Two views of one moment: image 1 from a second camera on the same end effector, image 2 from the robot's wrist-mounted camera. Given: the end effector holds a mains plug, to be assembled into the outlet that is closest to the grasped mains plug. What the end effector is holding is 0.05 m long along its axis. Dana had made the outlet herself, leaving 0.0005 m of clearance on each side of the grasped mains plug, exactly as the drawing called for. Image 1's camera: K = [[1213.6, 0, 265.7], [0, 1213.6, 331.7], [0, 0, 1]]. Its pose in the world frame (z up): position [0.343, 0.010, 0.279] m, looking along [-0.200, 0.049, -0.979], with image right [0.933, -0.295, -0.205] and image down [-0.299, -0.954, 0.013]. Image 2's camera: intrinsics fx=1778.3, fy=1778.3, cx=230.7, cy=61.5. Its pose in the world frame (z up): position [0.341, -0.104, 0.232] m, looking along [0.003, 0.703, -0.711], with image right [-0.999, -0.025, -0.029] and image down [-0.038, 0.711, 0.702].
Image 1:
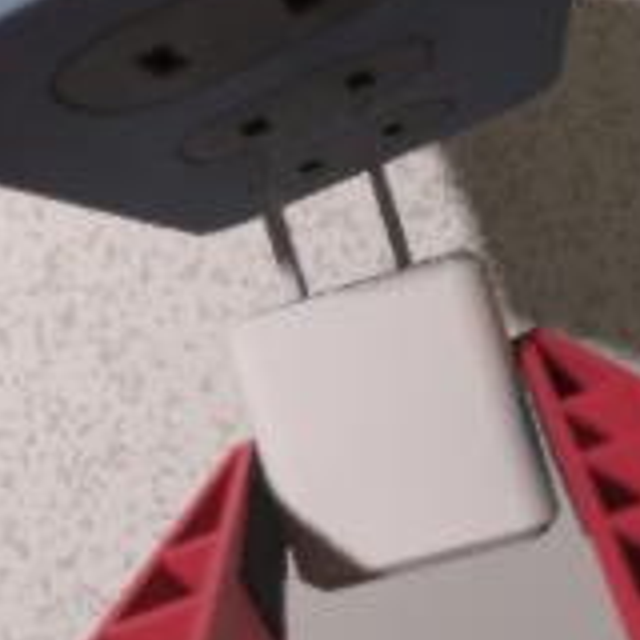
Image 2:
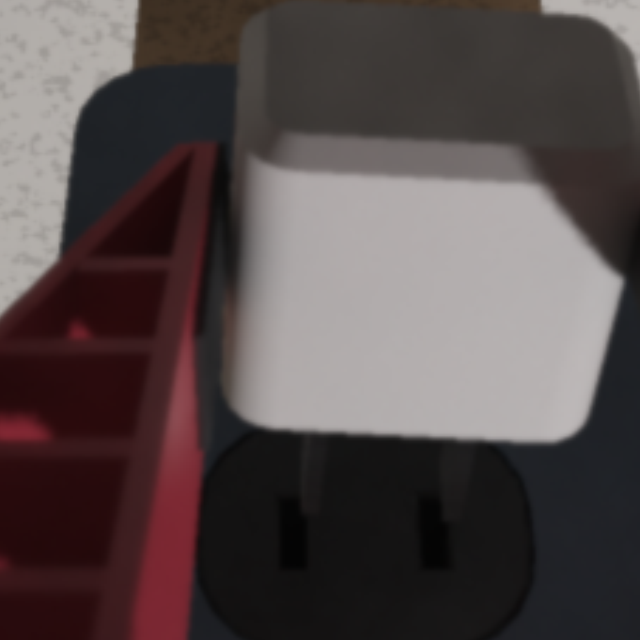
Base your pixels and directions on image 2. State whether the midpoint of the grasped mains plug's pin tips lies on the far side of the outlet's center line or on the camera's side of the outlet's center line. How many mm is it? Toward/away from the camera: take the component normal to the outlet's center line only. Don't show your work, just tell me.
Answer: far side, 3 mm

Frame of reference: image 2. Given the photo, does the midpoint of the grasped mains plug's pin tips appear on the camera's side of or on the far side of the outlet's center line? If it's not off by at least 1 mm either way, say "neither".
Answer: far side

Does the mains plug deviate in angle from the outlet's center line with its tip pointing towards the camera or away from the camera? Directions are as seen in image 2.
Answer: towards

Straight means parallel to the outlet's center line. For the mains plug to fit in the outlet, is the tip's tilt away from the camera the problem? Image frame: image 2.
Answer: No

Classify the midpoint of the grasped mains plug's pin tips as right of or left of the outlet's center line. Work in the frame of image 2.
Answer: right

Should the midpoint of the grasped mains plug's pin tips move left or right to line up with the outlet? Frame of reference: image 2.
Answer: left
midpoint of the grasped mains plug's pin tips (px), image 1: (304, 129)
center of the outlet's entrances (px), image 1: (306, 104)
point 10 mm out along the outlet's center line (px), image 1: (340, 188)
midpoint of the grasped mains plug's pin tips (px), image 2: (379, 492)
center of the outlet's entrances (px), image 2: (363, 530)
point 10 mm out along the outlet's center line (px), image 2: (363, 469)
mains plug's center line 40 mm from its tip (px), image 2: (429, 170)
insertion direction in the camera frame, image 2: [0.05, 0.71, 0.70]
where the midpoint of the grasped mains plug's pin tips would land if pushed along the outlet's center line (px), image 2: (379, 503)
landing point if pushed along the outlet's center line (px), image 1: (298, 114)
